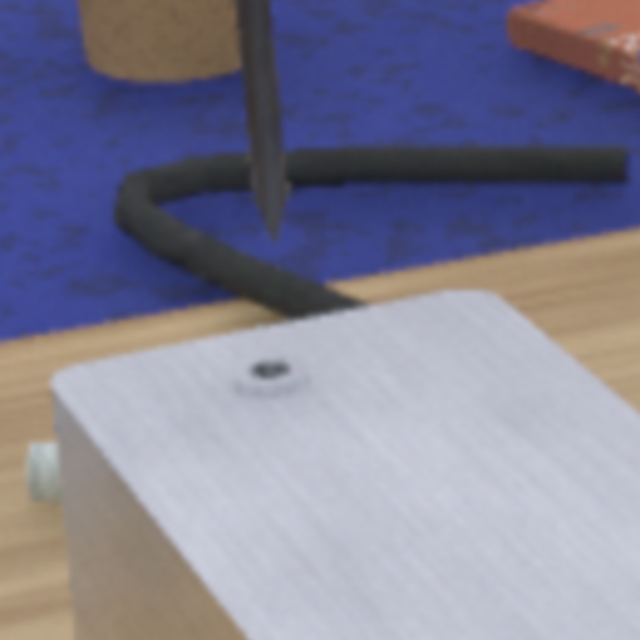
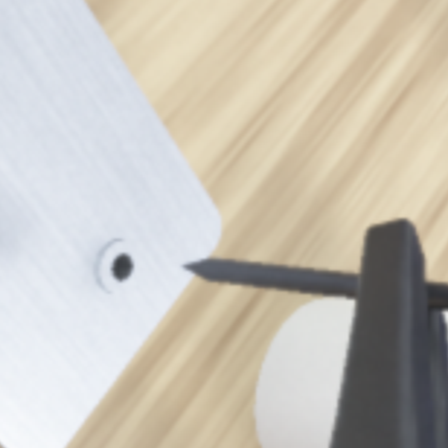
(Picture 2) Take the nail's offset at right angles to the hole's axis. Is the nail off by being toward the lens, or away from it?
Toward the lens, 2.4 mm.
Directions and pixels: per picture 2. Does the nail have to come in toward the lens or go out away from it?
out
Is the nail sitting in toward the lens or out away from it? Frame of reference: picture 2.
in
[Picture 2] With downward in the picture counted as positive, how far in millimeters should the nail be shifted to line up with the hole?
+1.6 mm
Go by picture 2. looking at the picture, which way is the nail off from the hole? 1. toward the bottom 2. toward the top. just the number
2
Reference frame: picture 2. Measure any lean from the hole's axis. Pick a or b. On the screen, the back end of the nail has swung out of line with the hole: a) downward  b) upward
b
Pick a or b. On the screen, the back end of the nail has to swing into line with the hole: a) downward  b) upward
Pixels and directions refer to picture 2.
a
